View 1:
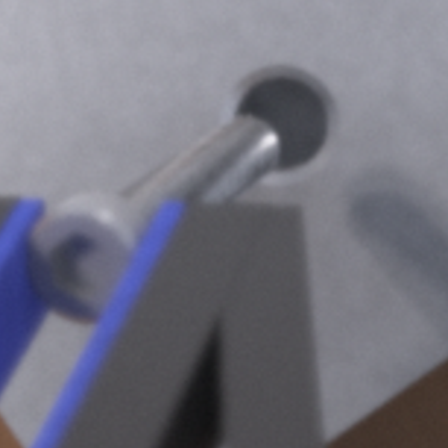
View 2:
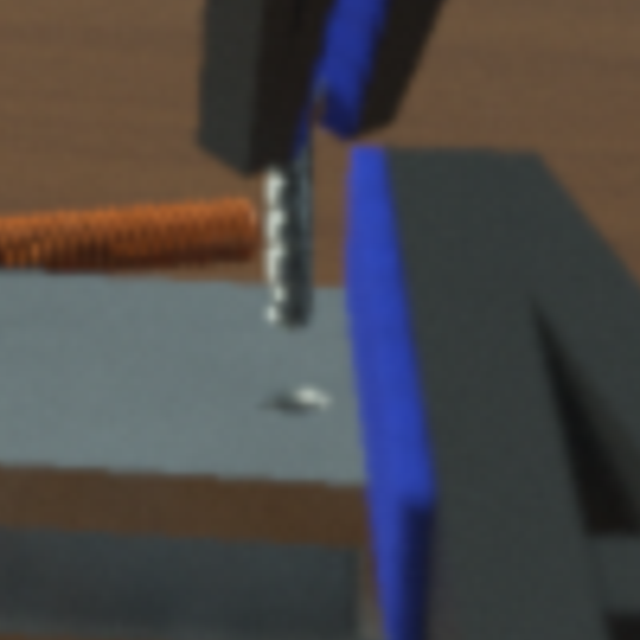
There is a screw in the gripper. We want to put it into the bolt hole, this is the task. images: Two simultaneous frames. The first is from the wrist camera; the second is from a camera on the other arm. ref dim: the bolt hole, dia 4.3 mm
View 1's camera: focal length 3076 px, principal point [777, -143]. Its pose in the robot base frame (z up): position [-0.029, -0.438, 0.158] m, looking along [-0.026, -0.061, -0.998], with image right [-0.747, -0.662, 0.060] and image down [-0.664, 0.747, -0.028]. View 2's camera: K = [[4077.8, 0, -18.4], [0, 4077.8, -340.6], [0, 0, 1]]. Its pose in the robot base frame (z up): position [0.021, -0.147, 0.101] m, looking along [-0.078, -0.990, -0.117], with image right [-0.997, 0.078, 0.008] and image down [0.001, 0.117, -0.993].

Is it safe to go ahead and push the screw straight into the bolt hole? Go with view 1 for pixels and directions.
No. Swing the screw's tail end 13° right and 10° up in the image, pivoting on its leading end. Shift the screw 0.8 mm right and 0.7 mm up in the image. Then slide it straight in.
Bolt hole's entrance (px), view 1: [279, 125]
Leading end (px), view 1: [247, 148]
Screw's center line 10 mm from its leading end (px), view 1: [165, 206]
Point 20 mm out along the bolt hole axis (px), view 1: [227, 155]
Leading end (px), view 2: [292, 321]
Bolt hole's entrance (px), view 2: [290, 400]
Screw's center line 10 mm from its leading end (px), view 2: [292, 196]
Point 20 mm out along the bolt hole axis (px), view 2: [295, 120]
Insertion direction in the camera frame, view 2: [-0.01, 0.99, 0.12]
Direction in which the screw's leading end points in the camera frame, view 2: [0.02, 0.92, 0.39]
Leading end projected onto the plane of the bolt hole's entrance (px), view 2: [290, 404]
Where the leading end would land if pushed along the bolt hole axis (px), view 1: [262, 139]
